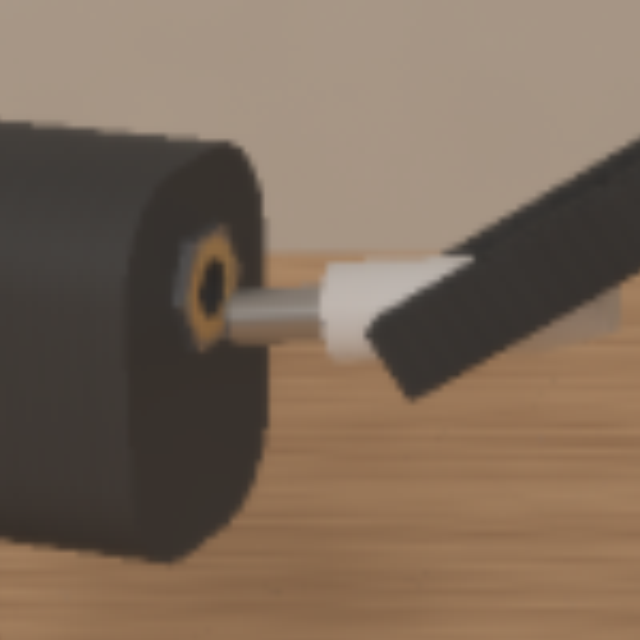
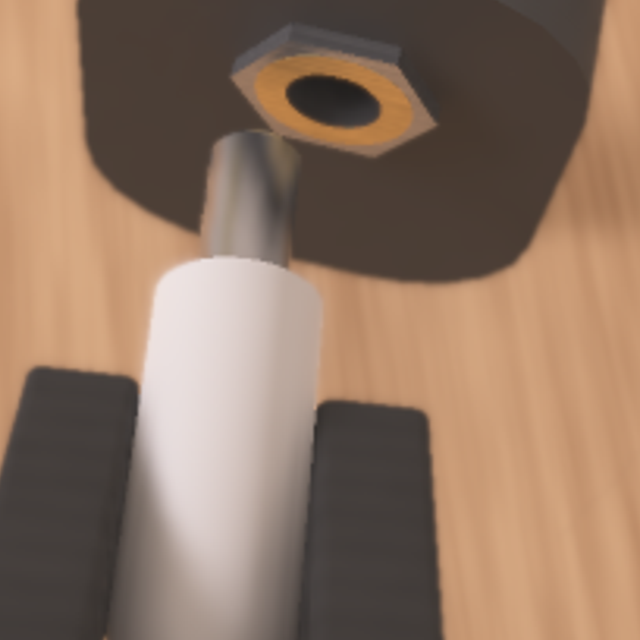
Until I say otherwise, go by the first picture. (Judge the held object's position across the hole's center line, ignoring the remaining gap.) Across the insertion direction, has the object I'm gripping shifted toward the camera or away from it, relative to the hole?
It has shifted toward the camera.
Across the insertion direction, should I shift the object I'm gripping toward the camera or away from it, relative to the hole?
I should shift it away from the camera.
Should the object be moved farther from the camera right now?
Yes
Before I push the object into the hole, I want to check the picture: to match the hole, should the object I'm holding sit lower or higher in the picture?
higher
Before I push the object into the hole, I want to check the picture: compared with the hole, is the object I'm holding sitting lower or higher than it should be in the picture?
lower
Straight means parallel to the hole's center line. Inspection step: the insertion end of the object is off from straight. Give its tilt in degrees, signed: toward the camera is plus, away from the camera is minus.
5°
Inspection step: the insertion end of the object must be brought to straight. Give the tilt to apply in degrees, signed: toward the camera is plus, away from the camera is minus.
-5°
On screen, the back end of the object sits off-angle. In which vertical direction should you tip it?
Down
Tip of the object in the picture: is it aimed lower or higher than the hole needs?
lower
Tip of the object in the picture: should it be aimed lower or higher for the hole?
higher
